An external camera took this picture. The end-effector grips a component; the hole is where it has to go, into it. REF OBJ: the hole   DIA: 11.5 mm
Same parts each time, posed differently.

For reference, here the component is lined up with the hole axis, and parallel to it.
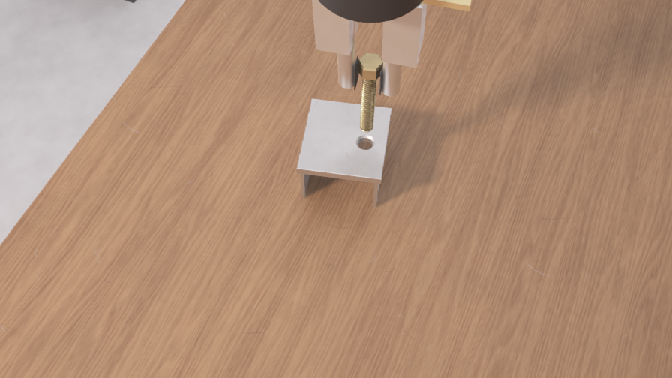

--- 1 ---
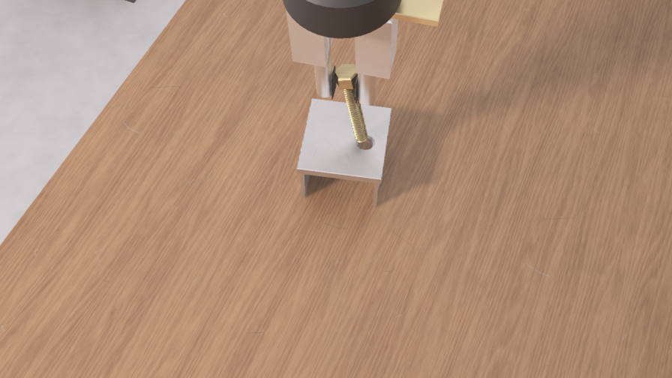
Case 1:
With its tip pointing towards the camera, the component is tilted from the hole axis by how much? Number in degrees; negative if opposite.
2.1

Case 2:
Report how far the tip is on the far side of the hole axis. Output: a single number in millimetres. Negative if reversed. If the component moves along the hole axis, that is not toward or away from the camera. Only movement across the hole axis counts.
1.3
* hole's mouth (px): [365, 142]
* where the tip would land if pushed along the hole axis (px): [361, 140]
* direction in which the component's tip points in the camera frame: [0.18, 0.62, 0.77]
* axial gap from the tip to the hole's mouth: 3.7 mm

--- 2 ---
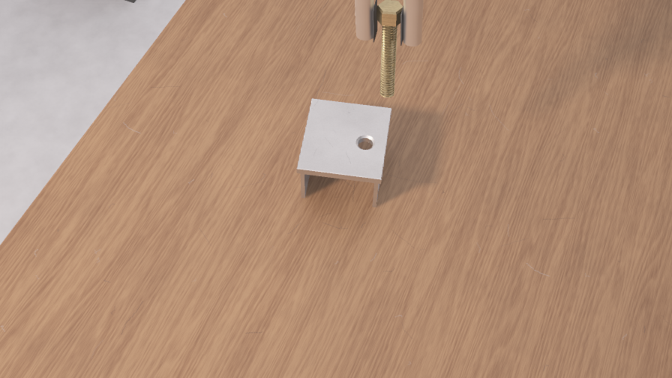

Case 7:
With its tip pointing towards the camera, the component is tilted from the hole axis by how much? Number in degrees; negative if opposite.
10.3

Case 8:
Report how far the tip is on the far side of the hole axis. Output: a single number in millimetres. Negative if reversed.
-8.1
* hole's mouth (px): [365, 142]
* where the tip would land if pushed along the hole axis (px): [381, 152]
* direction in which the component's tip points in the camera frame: [0.01, 0.72, 0.69]
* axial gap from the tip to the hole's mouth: 64.4 mm

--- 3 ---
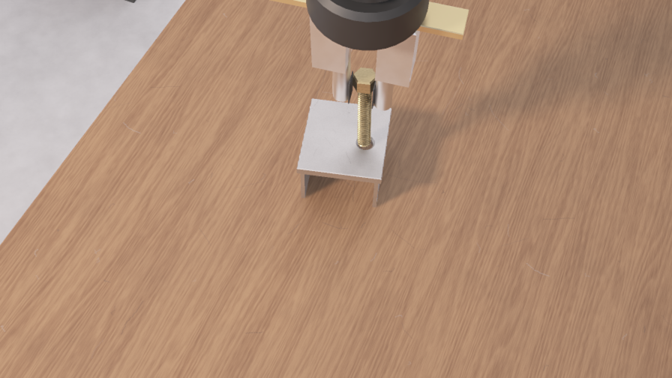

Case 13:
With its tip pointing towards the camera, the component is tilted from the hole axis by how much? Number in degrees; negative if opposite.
2.8

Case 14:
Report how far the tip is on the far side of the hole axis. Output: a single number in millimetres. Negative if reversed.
-1.3
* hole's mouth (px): [365, 142]
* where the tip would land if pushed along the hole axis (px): [363, 143]
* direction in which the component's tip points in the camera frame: [0.01, 0.63, 0.78]
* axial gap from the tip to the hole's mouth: 1.7 mm
